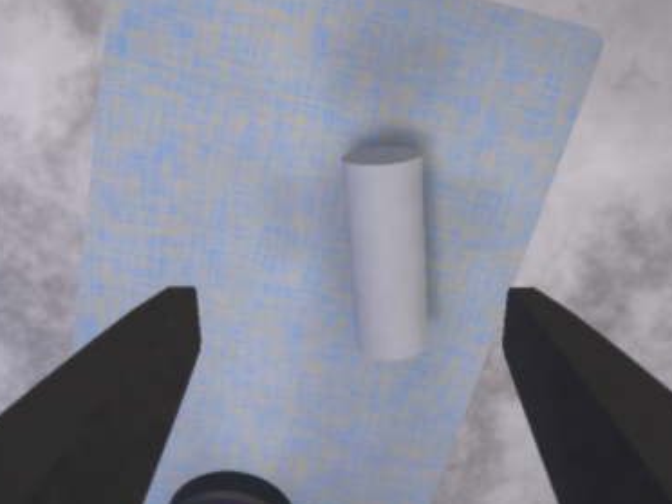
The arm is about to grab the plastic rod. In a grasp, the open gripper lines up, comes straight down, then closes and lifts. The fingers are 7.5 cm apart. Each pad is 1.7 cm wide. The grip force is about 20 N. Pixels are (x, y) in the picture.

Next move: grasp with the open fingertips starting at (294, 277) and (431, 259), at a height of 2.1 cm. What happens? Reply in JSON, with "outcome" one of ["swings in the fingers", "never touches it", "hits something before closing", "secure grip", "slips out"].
{"outcome": "secure grip"}
